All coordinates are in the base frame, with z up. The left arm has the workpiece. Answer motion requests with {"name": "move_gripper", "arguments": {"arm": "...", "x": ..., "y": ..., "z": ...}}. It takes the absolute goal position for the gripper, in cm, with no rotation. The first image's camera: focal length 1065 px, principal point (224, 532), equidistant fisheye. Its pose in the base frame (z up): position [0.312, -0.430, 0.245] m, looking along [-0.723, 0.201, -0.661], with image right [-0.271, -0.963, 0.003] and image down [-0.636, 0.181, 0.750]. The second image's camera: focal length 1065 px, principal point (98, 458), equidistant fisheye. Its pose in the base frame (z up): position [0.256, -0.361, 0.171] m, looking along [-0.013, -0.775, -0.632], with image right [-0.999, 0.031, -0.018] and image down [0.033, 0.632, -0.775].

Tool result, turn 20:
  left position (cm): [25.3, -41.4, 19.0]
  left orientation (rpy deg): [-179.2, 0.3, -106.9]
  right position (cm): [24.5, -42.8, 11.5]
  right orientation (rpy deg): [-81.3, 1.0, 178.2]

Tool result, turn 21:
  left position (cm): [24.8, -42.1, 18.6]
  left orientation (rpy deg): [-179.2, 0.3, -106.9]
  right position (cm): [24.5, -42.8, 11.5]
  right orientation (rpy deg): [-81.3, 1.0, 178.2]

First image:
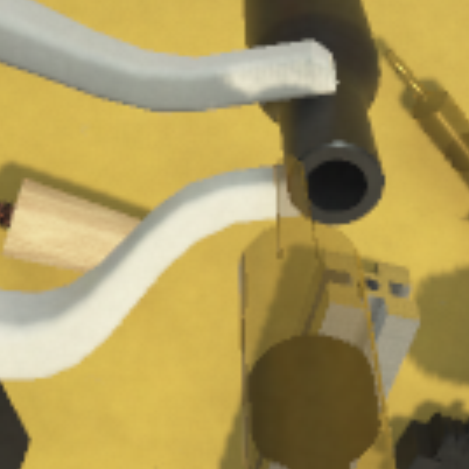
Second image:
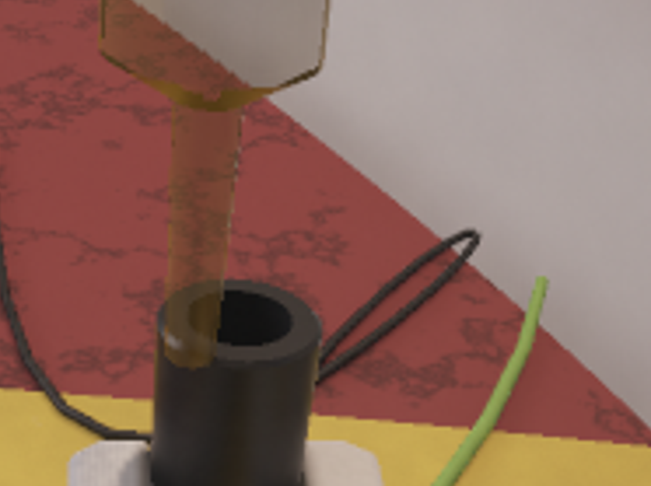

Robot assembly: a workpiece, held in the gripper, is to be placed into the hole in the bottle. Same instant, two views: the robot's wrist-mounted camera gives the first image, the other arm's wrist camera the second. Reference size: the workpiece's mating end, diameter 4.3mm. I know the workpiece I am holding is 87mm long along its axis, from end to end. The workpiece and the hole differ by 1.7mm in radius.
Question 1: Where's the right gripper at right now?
[24.5, -42.8, 11.5]
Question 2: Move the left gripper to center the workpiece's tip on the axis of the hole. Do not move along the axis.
{"name": "move_gripper", "arguments": {"arm": "left", "x": 24.4, "y": -42.6, "z": 18.6}}
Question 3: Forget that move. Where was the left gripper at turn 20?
[25.3, -41.4, 19.0]
